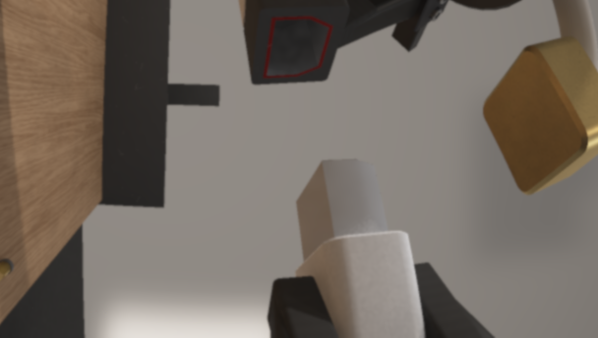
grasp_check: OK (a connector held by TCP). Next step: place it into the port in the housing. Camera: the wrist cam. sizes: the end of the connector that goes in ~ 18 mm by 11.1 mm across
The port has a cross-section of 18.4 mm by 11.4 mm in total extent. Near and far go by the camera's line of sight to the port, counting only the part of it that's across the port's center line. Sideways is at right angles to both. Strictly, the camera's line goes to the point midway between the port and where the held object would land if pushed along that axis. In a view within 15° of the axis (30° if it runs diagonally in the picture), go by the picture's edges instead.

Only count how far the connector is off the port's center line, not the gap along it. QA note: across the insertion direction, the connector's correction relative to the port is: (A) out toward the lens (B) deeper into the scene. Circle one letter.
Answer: A
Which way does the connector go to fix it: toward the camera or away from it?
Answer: Toward the camera, 5.3 mm.
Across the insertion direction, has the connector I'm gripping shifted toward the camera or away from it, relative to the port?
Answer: It has shifted away from the camera.
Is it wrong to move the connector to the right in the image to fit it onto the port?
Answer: Yes
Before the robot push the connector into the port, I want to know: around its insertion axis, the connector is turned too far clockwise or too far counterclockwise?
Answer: Too far clockwise
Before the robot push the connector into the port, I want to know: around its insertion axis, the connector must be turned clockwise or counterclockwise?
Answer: Counterclockwise
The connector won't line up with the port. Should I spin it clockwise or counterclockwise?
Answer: Spin it 5° counterclockwise.
